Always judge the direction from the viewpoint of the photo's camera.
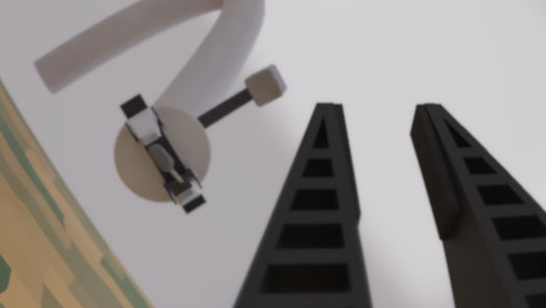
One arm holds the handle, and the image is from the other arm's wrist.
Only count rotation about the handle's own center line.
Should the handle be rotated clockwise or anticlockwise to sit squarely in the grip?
clockwise
